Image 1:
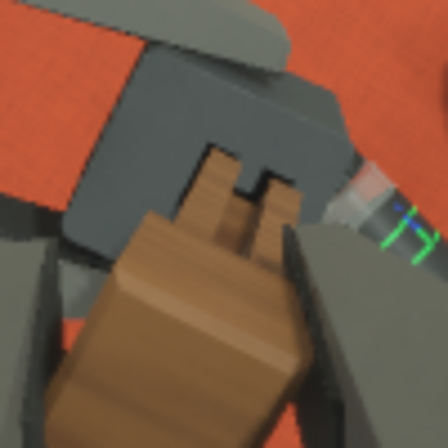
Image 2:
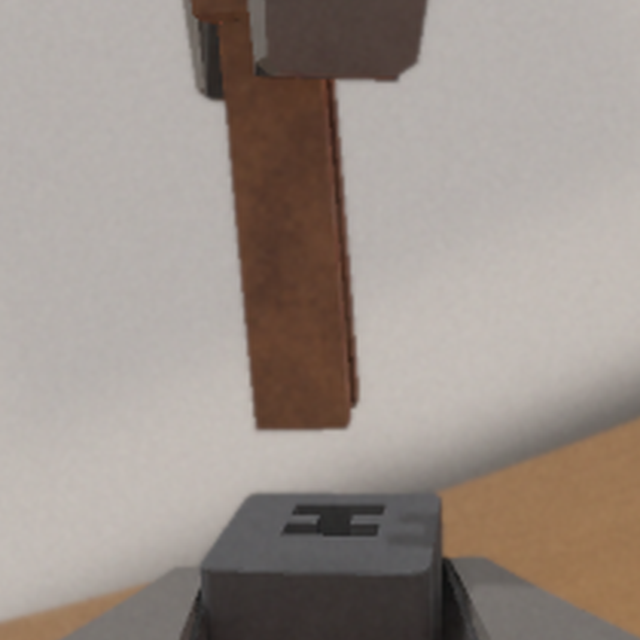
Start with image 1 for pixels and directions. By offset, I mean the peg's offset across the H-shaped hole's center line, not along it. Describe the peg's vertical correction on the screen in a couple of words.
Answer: Move it down
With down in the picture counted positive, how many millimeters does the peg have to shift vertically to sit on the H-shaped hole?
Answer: 2.5 mm
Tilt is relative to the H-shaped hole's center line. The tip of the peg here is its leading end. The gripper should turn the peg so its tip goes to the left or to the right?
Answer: So the tip goes to the left.
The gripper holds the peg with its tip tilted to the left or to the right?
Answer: The tip is tilted to the right.
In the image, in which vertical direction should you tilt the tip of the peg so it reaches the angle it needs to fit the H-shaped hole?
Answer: Up
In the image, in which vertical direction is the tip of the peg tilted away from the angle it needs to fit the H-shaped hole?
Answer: Down
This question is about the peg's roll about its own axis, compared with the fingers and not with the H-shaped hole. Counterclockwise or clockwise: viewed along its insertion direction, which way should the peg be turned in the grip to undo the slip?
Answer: It should be turned counterclockwise in the grip.
